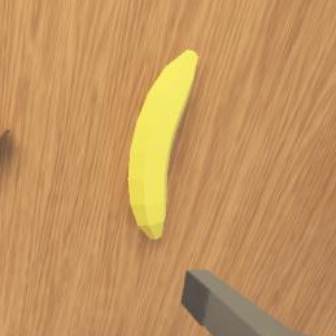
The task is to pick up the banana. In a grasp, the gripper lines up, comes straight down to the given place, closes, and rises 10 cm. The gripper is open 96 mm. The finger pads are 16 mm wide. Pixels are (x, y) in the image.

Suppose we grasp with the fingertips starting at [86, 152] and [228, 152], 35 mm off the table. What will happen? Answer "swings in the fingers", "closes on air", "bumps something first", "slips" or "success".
closes on air
